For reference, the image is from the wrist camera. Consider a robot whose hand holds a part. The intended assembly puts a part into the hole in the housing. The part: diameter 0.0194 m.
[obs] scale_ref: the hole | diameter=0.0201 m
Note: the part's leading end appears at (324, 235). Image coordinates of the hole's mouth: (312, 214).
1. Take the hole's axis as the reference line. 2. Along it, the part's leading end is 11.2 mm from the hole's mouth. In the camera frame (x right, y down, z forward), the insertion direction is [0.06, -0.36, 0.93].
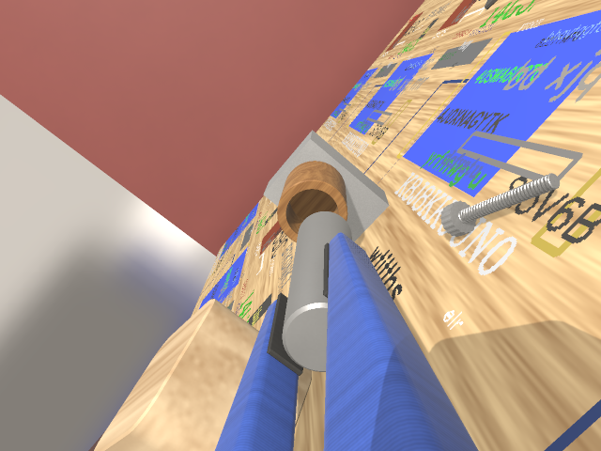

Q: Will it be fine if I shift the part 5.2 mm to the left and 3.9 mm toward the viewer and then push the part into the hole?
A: Yes. It's already straight, so go ahead.
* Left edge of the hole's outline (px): (286, 212)
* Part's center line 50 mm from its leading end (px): (323, 304)
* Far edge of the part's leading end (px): (322, 258)
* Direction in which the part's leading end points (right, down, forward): [0.05, -0.36, 0.93]
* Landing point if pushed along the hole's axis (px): (325, 224)
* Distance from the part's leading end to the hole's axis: 6.5 mm
